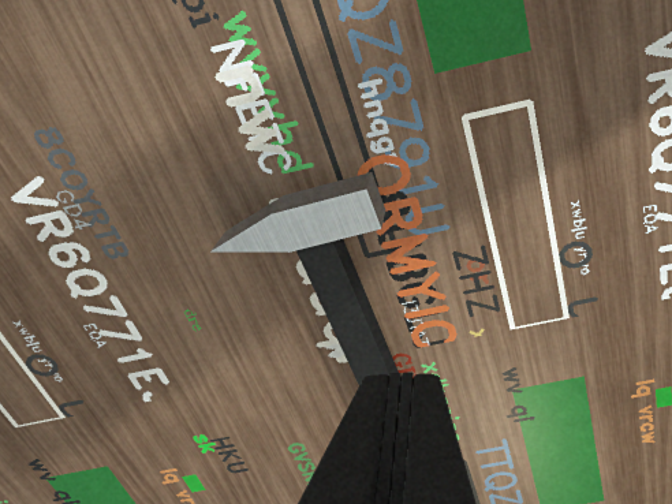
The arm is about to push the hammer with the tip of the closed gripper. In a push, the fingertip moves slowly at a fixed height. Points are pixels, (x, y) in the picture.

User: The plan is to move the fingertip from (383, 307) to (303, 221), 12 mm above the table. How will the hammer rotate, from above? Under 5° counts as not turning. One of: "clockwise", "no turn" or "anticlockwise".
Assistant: clockwise
